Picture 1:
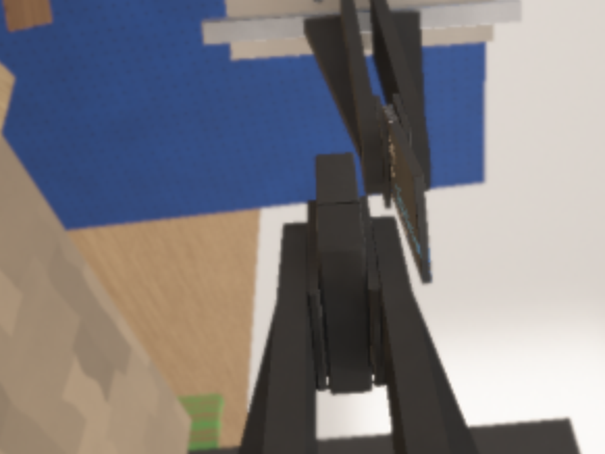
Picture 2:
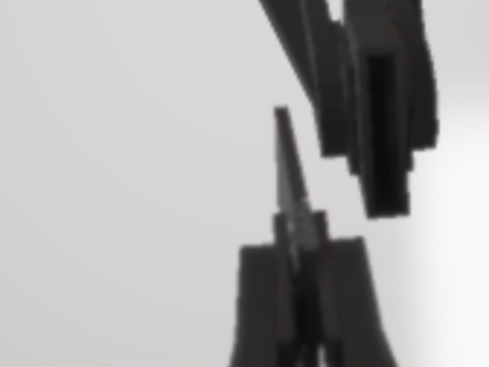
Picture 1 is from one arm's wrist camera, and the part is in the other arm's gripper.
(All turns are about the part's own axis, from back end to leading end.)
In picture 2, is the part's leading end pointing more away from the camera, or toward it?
Away
